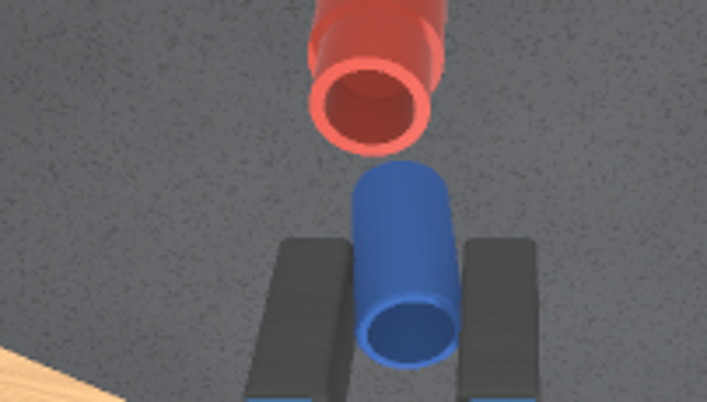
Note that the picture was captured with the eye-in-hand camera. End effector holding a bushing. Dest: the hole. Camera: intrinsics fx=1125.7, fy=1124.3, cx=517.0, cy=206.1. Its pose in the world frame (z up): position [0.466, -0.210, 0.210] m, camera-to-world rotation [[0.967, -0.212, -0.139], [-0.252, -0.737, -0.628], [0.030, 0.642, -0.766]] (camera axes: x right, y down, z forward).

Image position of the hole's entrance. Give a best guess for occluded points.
(369,108)

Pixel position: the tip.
(400,199)

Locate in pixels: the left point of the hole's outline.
(323,103)

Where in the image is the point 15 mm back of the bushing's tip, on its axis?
(405,264)

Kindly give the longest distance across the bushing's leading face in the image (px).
97

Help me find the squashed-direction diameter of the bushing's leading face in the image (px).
75

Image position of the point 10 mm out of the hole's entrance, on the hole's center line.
(365,143)

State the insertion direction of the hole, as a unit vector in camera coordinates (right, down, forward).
[-0.03, -0.64, 0.77]

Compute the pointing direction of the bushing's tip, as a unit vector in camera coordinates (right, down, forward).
[-0.13, -0.63, 0.76]

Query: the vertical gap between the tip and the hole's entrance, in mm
21.1

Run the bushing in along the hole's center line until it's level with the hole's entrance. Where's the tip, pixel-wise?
(406,119)

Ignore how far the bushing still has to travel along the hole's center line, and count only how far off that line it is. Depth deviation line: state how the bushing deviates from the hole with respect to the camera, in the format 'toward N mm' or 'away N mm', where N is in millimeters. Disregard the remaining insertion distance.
away 1.6 mm

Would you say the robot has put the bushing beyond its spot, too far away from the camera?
Yes

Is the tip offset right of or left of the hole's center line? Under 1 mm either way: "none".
Right

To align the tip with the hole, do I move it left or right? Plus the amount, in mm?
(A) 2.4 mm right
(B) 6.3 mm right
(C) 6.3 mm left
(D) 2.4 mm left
C

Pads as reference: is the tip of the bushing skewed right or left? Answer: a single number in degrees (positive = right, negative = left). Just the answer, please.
-7.6

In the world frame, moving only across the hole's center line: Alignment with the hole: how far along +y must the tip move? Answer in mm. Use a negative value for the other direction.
3.9

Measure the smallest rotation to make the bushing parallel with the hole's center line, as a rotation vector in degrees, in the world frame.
[-1, -6, 0]

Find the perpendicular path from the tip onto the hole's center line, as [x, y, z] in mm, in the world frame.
[-5.1, 3.9, 0.0]

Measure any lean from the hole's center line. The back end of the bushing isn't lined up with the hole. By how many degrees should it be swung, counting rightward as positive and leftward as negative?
-5.8°

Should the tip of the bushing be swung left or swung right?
It should be swung right.

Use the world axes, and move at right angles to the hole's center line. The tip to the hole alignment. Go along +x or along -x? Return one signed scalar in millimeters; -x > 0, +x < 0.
5.1
